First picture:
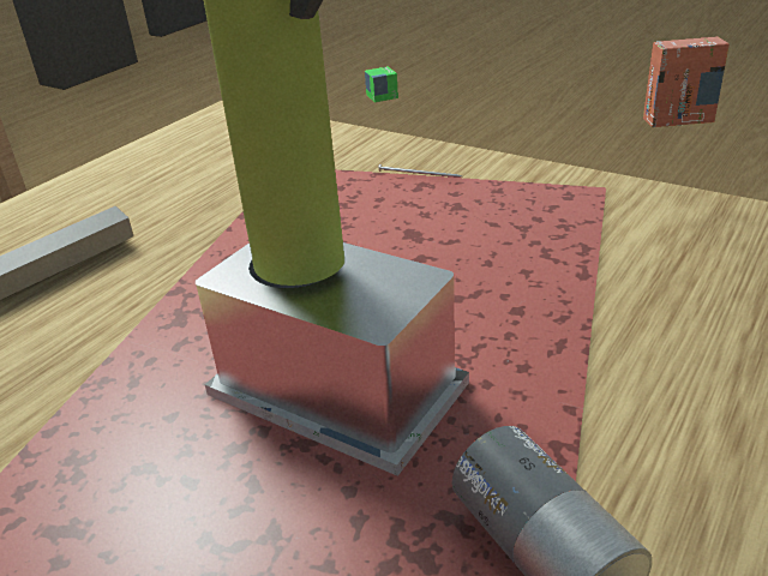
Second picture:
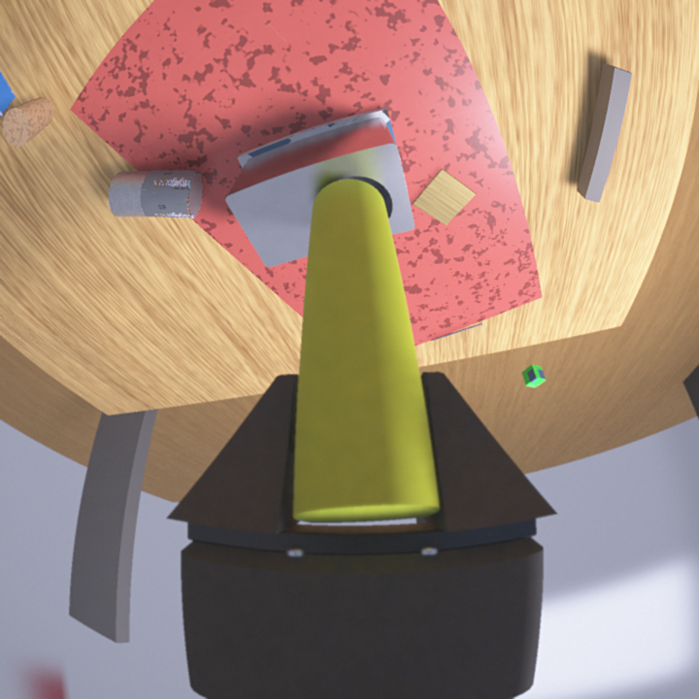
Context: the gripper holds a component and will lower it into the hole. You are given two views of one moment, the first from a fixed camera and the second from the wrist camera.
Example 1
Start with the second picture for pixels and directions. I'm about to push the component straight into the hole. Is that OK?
Not yet. Twist the component 14.7° counterclockwise, as seen from its back end. Move the component 4.2 mm right. Then slide it straight in.
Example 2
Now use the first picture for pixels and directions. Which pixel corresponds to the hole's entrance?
[295, 262]
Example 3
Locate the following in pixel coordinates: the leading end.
[300, 259]
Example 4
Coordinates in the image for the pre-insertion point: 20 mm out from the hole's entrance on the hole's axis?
[288, 219]
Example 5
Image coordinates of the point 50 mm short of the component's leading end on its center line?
[283, 145]
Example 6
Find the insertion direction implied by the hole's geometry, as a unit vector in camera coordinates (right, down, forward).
[0.06, 0.83, 0.55]
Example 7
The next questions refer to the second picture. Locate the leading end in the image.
[348, 211]
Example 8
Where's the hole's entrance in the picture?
[356, 208]
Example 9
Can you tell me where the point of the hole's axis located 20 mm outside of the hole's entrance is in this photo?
[358, 228]
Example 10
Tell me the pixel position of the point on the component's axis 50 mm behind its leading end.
[352, 272]
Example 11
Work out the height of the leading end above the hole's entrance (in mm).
3.0 mm
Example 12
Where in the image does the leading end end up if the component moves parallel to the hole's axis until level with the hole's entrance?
[348, 208]
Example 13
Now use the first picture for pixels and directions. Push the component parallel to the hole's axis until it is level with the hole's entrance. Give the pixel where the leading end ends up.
[301, 265]
